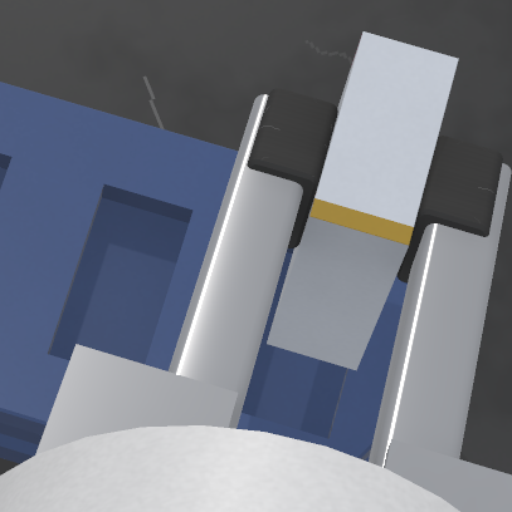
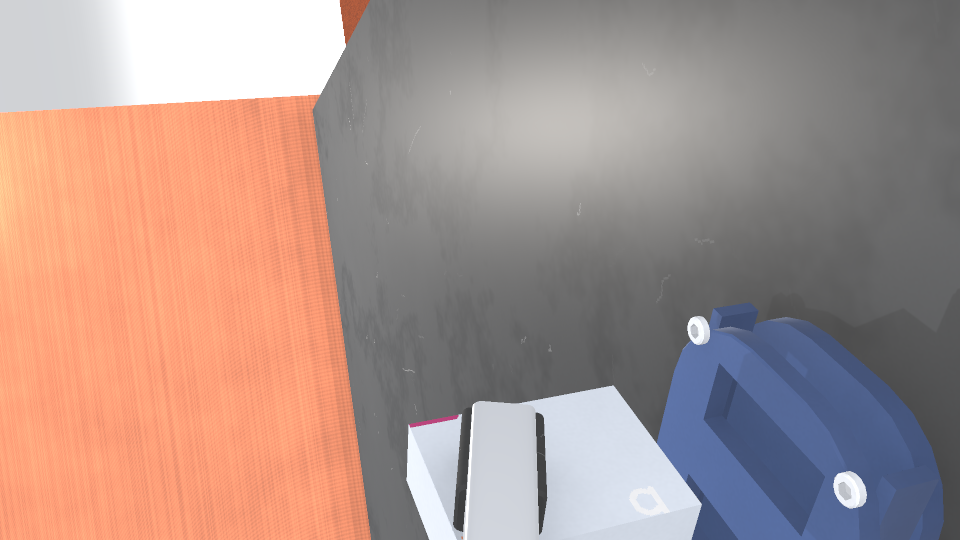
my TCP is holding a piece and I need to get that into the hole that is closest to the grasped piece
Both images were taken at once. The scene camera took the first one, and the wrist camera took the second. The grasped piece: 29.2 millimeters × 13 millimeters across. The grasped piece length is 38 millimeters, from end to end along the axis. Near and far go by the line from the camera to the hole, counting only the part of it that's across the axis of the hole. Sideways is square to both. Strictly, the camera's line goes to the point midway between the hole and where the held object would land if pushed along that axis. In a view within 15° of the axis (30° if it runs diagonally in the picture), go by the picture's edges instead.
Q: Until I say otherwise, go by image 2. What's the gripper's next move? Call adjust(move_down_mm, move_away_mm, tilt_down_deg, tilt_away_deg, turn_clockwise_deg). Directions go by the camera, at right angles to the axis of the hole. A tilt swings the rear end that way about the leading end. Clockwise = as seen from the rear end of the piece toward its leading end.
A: adjust(0.3, 0.4, 0, 0, 0)
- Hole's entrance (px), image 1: (307, 336)
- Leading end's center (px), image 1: (336, 269)
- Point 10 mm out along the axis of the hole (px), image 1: (318, 307)
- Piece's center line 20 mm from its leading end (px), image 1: (360, 202)
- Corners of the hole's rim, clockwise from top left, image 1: (286, 237), (376, 264), (329, 439), (235, 410)
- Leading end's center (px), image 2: (647, 468)
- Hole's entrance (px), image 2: (758, 445)
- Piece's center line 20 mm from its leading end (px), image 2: (540, 492)
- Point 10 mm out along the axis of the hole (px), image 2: (710, 455)
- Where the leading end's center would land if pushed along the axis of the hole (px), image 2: (758, 442)
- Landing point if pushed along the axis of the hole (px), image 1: (310, 337)
